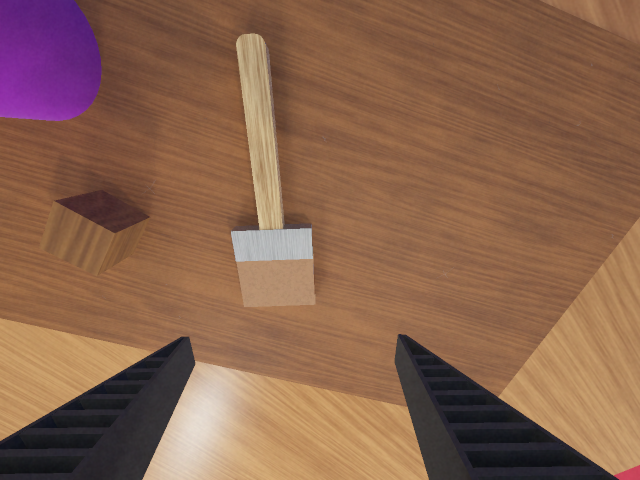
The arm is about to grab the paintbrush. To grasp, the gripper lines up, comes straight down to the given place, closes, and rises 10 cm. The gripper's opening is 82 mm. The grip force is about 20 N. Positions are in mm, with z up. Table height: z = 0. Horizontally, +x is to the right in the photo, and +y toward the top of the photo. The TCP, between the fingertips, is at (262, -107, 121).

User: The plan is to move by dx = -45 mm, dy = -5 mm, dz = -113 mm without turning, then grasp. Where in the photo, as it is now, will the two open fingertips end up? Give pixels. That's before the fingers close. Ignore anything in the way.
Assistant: (201, 250) and (301, 249)

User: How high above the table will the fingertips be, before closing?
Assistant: 8 mm

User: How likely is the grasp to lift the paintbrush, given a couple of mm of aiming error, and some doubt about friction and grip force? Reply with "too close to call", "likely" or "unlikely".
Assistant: unlikely
